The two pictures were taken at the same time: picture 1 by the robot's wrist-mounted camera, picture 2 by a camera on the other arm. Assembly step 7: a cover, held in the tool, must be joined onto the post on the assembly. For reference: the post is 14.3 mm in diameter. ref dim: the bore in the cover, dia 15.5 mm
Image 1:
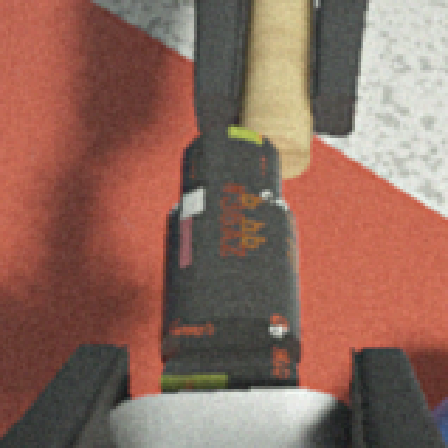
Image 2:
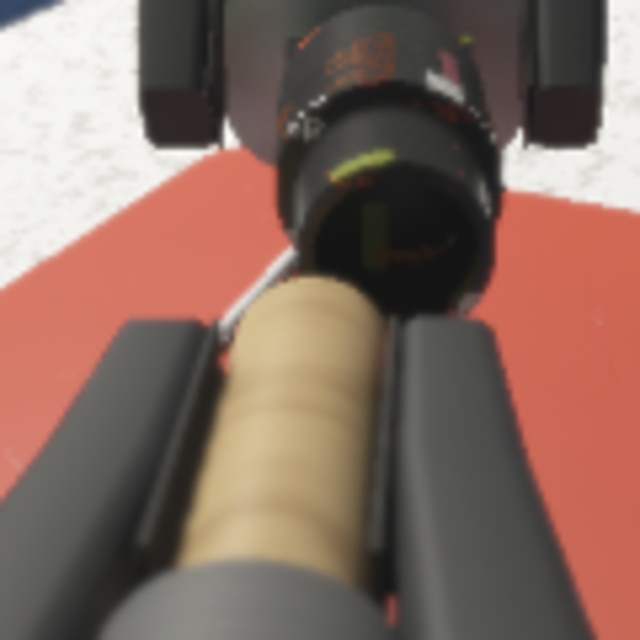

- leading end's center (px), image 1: [230, 160]
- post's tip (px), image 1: [273, 158]
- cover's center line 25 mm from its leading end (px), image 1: [230, 269]
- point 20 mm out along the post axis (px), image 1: [269, 244]
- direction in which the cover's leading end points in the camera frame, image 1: [-0.06, -0.80, 0.59]
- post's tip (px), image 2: [313, 351]
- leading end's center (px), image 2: [396, 255]
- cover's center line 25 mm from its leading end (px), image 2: [386, 157]
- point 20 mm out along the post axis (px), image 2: [325, 276]
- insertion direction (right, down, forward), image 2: [0.01, 0.28, -0.96]
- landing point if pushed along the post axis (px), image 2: [395, 278]
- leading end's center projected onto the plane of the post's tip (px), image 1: [232, 135]
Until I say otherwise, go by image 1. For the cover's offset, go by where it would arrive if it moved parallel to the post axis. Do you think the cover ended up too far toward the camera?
Yes
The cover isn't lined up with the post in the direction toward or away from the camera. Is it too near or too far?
Too near
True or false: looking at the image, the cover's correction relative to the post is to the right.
True
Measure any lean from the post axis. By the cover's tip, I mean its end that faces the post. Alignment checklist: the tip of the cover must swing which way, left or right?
right
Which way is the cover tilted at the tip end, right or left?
Left
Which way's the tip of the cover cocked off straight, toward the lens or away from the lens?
Away
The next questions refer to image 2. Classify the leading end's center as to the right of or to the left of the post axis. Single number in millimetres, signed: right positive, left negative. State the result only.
6.5
